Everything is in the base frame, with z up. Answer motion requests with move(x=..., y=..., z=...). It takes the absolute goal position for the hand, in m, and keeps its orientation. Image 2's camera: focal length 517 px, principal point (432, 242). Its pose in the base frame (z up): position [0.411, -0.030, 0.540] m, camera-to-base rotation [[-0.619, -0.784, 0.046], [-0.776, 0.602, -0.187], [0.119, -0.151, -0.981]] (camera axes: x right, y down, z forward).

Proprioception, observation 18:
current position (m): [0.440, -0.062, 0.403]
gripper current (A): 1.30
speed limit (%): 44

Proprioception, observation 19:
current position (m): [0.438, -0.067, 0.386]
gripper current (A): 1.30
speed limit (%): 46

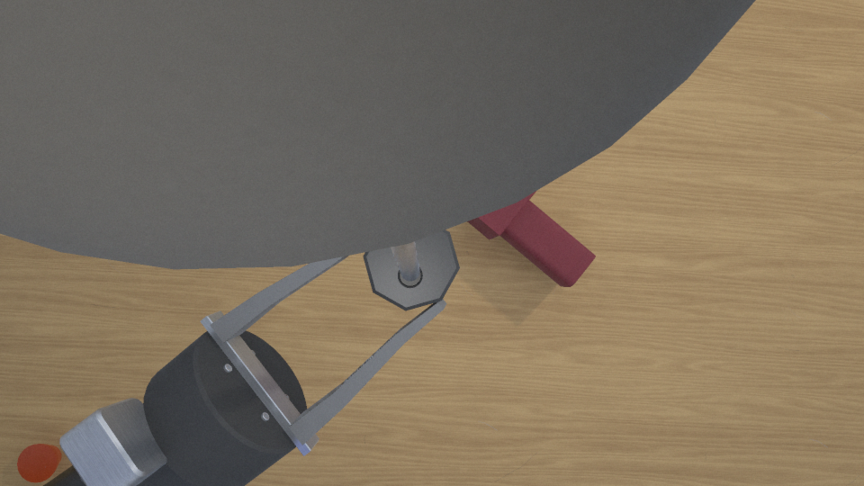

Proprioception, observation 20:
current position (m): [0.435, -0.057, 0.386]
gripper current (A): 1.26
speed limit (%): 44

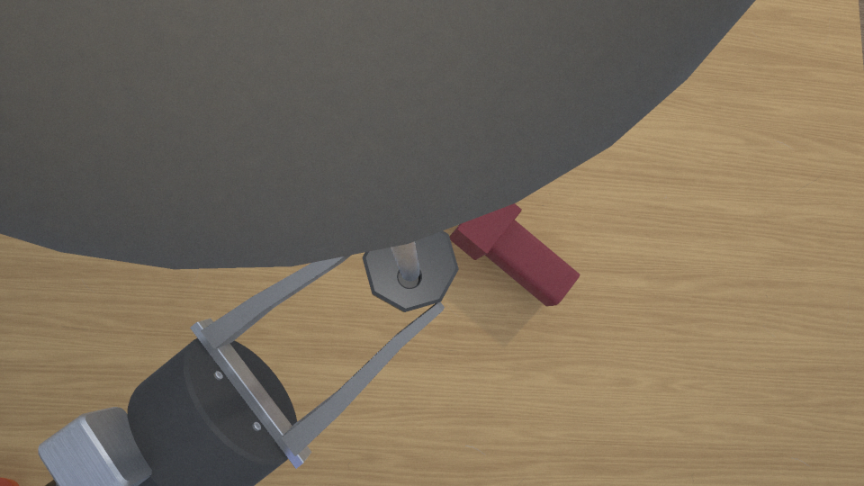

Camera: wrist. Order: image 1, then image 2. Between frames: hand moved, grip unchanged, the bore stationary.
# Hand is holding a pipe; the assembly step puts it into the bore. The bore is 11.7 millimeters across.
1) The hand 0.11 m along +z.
move(x=0.435, y=-0.057, z=0.496)

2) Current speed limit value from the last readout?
44%

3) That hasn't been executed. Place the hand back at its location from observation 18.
move(x=0.440, y=-0.062, z=0.403)

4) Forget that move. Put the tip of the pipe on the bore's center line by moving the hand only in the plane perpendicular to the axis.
move(x=0.433, y=-0.056, z=0.386)
